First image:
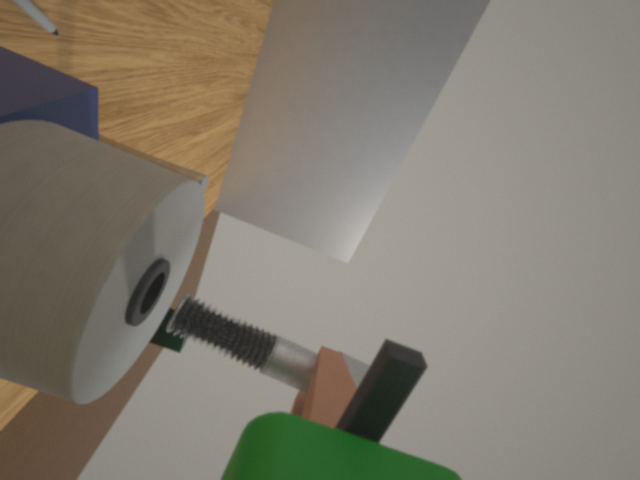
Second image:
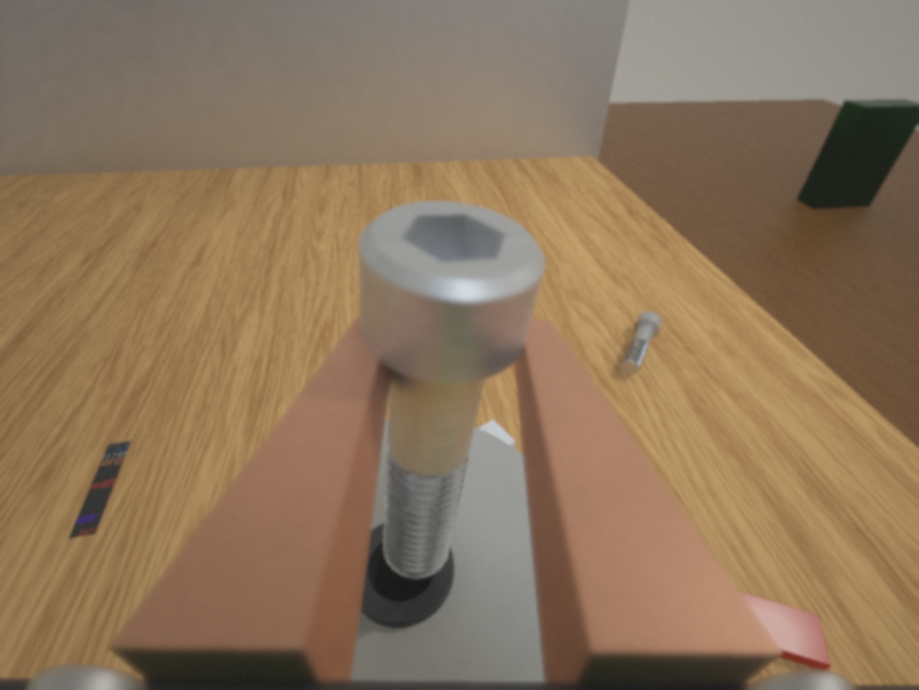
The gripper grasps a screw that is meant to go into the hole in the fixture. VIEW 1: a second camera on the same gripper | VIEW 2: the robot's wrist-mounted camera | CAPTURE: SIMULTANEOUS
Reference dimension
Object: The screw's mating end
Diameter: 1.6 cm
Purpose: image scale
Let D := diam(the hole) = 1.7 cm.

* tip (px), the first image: (177, 311)
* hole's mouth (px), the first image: (153, 293)
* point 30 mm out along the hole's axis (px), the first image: (228, 320)
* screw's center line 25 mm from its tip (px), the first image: (236, 338)
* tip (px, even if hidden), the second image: (416, 546)
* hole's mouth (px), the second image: (402, 565)
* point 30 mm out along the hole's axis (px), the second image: (394, 498)
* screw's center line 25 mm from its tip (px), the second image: (423, 485)
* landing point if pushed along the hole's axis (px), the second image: (417, 567)
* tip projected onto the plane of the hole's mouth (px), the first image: (150, 302)

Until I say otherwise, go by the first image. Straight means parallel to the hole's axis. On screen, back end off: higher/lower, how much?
Lower, 4°

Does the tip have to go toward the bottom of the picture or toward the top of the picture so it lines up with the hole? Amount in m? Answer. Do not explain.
0.0034 m up

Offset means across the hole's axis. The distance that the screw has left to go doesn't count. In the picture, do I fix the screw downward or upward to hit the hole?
Fix it upward in the picture.

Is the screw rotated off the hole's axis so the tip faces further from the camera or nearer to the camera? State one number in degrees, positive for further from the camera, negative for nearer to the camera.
-4

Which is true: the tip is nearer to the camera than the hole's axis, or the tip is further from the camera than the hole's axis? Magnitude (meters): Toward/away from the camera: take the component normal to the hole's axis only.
0.0021 m further

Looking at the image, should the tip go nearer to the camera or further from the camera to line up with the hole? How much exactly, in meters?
0.0021 m nearer
